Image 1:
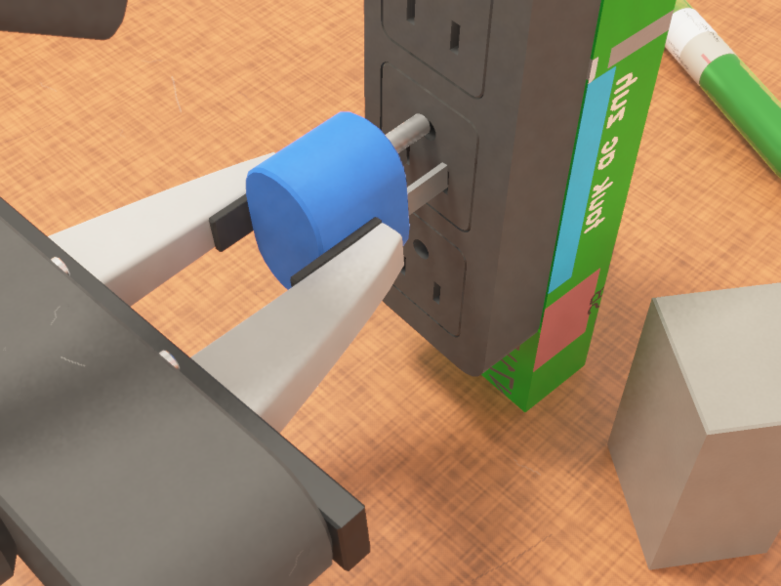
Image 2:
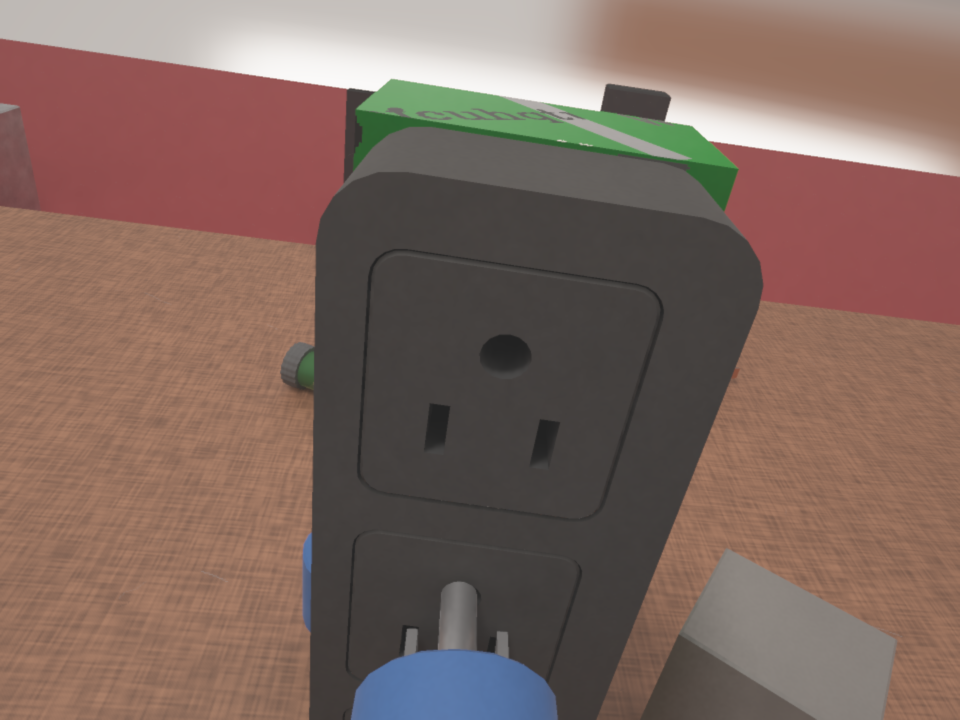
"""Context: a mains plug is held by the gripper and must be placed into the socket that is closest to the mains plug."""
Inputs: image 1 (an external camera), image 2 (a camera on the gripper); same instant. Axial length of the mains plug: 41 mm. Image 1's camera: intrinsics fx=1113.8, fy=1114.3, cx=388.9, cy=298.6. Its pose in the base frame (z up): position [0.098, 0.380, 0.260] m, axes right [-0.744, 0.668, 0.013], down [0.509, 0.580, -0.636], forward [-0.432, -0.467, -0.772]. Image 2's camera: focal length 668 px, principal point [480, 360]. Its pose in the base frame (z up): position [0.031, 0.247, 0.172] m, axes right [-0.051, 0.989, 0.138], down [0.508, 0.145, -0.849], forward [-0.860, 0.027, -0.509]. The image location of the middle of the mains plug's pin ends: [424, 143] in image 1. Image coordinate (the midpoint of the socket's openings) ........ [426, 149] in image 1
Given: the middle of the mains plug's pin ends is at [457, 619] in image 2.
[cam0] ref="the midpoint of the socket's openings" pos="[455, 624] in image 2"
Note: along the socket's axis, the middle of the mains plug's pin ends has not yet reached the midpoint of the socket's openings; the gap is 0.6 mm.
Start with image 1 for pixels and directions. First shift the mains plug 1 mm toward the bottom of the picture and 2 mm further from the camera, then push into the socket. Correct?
No. Tilt the mains plug's back end 3° toward the top of the picture, pivoting on its tip. Twist it 5° clockwise, as seen from its back end. Then make that move, and slide it straight in.
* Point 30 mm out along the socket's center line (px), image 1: [321, 213]
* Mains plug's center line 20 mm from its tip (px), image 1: [359, 189]
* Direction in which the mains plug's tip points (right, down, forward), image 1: [0.71, -0.54, 0.45]
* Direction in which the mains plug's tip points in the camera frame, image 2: [0.00, -0.52, 0.85]
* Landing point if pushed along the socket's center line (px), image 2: [458, 615]
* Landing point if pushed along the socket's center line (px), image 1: [426, 142]
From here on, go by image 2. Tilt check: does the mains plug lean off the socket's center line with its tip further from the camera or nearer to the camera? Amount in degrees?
1° nearer
